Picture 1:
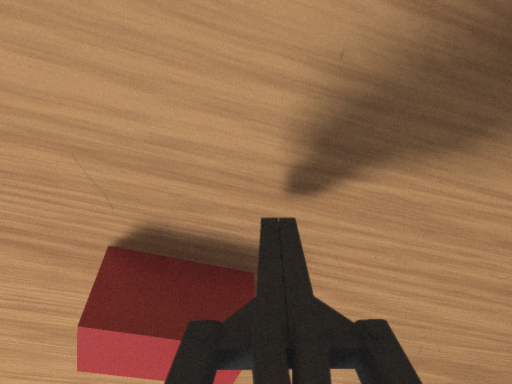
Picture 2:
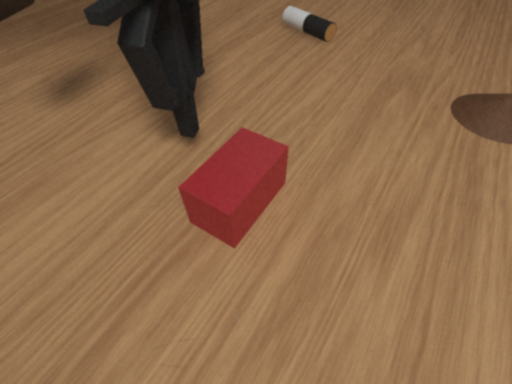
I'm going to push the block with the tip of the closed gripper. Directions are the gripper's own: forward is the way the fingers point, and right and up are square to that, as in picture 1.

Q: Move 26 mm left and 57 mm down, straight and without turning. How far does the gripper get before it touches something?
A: About 37 mm

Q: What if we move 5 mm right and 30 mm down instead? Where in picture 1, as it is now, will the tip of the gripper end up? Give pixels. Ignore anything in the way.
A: (286, 283)
